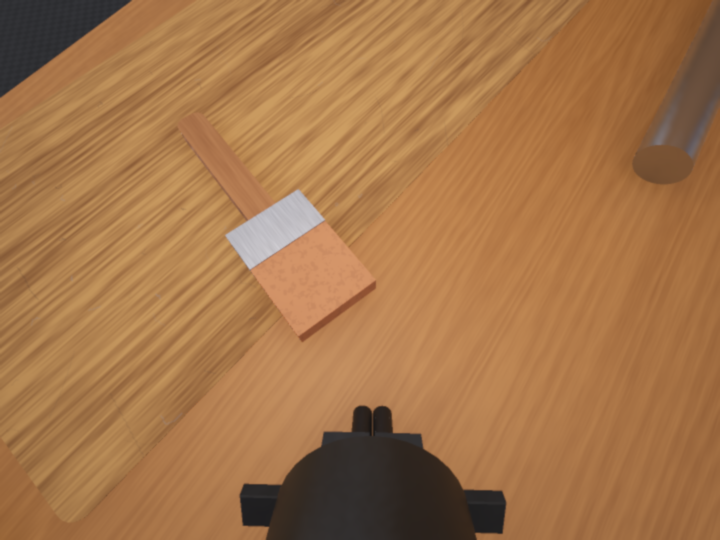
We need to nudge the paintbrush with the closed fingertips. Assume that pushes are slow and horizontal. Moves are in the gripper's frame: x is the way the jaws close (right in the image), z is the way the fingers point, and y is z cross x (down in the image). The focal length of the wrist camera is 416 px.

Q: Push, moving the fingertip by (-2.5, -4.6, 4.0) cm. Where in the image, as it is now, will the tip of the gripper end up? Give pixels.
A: (326, 295)

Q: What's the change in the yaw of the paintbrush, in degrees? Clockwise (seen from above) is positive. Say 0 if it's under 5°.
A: 0

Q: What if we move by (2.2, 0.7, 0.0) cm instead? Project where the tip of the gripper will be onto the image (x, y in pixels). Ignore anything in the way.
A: (418, 432)

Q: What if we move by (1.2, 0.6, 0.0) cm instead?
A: (398, 430)
